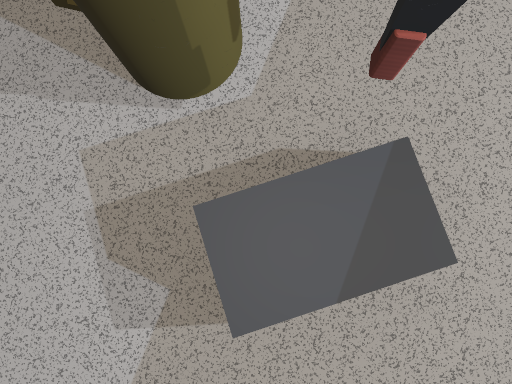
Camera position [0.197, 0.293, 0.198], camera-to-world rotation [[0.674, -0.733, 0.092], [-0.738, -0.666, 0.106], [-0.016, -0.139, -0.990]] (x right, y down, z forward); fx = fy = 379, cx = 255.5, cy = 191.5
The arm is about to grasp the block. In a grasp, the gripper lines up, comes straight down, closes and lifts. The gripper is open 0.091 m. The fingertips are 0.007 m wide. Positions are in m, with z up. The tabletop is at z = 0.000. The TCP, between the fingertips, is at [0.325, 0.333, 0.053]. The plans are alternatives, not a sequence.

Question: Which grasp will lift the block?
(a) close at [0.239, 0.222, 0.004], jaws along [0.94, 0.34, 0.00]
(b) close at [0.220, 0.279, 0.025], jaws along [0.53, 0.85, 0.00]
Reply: (b)

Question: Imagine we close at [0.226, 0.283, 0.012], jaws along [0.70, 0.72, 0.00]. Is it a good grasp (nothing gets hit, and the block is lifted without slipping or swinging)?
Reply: Yes

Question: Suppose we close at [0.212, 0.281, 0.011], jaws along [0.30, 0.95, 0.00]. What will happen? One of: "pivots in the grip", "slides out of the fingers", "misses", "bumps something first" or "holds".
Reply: holds
